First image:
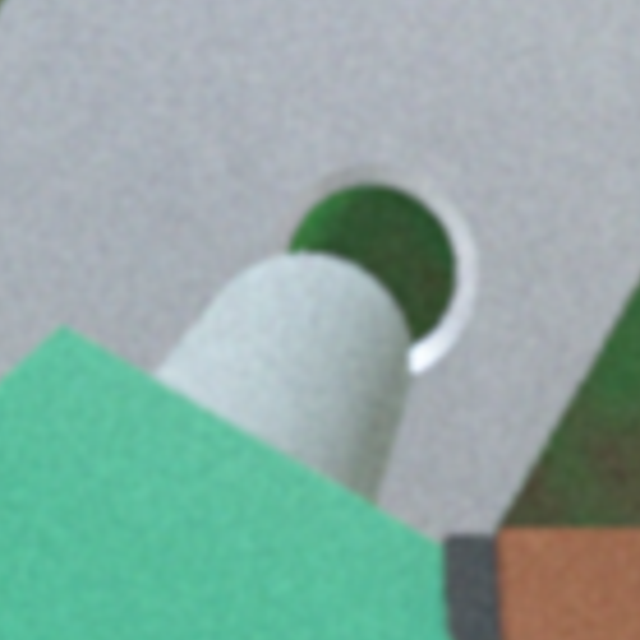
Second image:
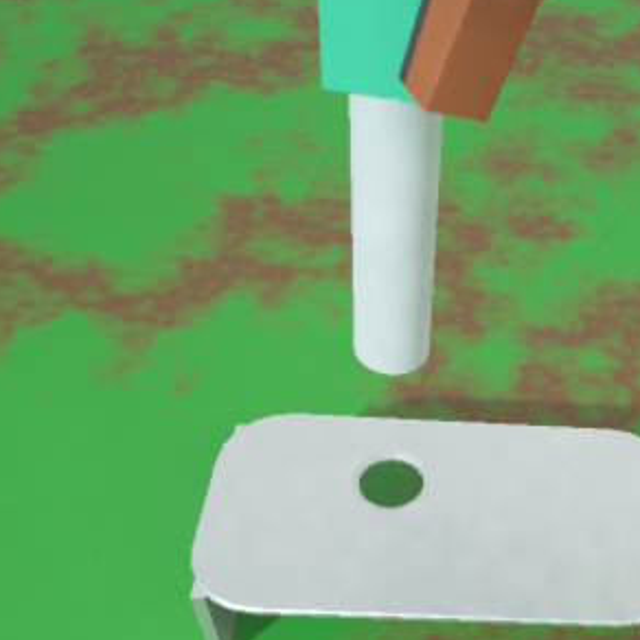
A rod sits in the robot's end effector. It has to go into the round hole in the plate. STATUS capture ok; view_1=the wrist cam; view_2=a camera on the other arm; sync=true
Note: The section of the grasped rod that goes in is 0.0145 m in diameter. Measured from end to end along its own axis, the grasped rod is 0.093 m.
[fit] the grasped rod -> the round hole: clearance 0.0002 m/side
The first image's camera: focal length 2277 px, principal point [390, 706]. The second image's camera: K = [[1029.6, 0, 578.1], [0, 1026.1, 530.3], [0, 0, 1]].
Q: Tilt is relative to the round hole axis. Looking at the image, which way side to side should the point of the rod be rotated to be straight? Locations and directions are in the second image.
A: Right
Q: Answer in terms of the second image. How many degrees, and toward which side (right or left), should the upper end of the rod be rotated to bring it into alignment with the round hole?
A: 4.0° to the left
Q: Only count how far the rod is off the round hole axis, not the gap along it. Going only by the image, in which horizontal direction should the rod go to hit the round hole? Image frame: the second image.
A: Leftward
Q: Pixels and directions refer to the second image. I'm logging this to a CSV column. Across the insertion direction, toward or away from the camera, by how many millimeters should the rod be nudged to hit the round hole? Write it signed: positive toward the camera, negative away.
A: -3
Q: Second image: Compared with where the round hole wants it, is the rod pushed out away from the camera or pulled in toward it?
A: Pulled in
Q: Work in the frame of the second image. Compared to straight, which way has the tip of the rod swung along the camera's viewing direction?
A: Away from the camera
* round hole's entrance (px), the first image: [371, 274]
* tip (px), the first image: [305, 363]
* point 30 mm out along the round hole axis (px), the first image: [361, 318]
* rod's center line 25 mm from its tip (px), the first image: [259, 451]
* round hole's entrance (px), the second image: [391, 480]
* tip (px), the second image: [392, 348]
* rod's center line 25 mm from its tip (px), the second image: [394, 245]
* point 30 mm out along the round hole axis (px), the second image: [382, 386]
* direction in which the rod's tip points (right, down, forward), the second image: [-0.16, 0.60, 0.79]
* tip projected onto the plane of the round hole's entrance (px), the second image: [402, 488]
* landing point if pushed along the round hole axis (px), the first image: [331, 290]
